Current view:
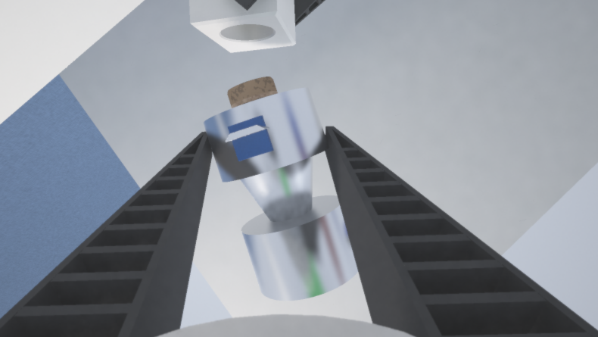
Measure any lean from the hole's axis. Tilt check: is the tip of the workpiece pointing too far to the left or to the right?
left
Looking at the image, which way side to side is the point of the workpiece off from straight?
Left
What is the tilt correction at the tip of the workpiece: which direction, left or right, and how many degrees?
Right, 15°
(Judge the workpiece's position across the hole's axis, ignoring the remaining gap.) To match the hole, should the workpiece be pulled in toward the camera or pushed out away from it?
Pushed out
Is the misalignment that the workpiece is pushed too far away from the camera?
No
